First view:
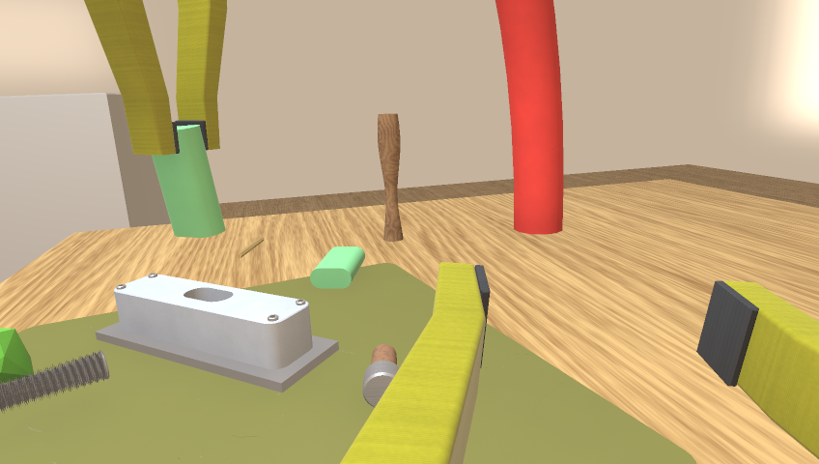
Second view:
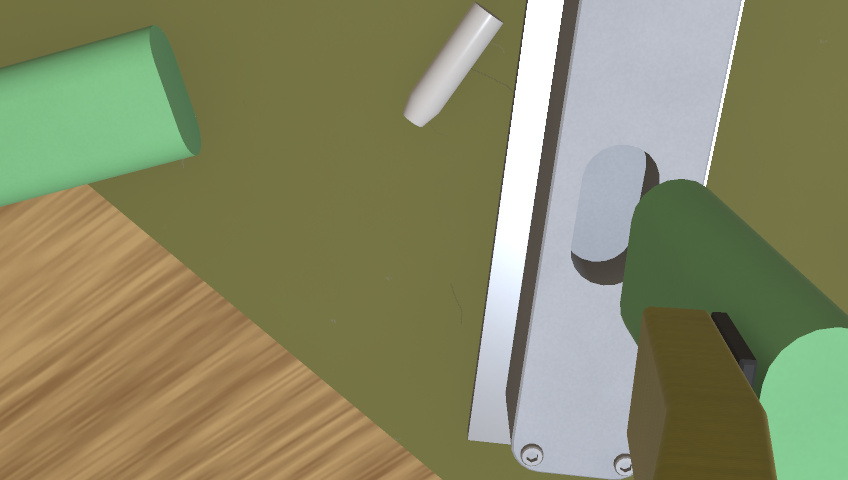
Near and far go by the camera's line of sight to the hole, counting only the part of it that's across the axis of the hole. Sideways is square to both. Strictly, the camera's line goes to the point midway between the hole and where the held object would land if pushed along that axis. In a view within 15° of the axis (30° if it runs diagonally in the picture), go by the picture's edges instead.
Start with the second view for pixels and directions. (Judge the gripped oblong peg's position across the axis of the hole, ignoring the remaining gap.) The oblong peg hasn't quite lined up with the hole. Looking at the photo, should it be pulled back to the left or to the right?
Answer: It should be pulled back to the left.
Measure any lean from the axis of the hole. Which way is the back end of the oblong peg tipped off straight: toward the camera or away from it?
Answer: The back end is tipped away from the camera.
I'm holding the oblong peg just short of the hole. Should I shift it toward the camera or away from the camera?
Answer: I should shift it away from the camera.
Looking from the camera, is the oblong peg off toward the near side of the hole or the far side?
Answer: Near side
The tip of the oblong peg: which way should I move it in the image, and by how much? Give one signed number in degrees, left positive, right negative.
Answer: -4°
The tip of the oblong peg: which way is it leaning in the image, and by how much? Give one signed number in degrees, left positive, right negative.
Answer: 4°
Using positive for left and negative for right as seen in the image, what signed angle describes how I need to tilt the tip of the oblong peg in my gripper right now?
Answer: -4°
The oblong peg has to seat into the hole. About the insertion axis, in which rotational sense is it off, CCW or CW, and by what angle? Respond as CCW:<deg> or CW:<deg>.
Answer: CCW:3
